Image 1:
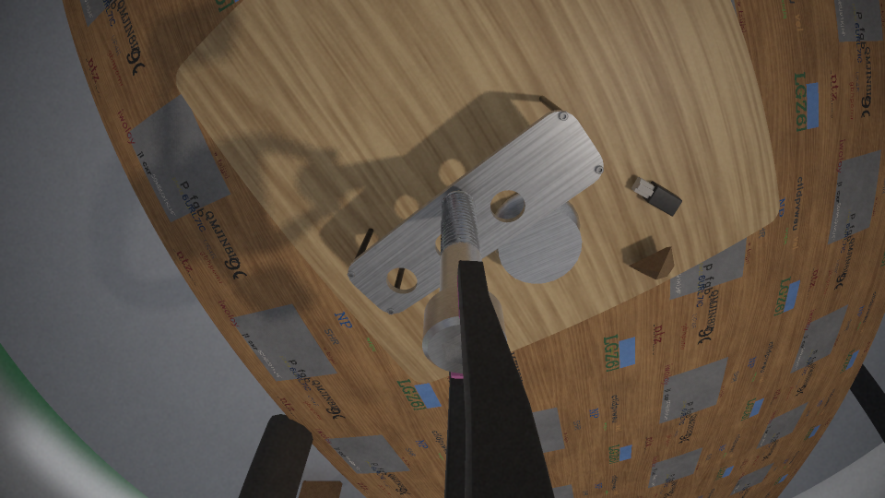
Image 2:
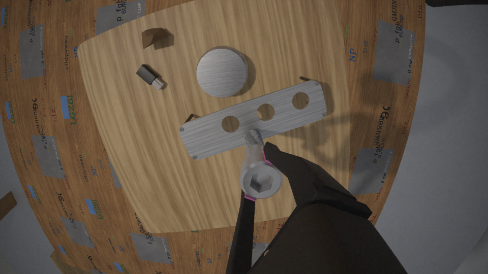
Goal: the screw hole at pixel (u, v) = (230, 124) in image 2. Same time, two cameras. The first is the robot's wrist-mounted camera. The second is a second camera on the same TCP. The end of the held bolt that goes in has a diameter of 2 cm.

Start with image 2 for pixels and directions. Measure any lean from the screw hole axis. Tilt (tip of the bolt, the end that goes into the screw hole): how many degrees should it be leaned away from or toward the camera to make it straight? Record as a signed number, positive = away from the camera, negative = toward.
-4.7°
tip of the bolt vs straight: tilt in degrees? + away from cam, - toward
+4.7°
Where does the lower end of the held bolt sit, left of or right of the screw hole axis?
right
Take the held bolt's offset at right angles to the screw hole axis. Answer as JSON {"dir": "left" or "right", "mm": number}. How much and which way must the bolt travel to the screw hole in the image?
{"dir": "left", "mm": 26.1}
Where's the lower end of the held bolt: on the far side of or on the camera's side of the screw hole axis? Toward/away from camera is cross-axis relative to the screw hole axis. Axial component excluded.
far side
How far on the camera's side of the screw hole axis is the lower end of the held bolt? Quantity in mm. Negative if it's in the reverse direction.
-15.5
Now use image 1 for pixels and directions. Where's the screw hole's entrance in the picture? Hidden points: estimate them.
[507, 206]
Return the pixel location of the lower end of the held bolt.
[458, 204]
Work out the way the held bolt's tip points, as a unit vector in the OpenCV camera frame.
[0.01, -0.56, 0.83]
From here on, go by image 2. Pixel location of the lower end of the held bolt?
[253, 137]
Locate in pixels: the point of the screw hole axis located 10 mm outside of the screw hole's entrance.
[230, 126]
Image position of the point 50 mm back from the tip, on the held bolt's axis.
[256, 152]
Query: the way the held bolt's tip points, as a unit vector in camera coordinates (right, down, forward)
[-0.01, -0.28, 0.96]
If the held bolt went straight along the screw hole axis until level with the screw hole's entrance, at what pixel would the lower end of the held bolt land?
[252, 135]
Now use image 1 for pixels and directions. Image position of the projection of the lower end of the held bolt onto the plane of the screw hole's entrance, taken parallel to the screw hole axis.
[458, 199]
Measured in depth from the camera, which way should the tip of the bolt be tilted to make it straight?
Away from the camera
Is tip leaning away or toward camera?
toward
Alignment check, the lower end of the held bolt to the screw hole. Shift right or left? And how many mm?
right, 29.5 mm
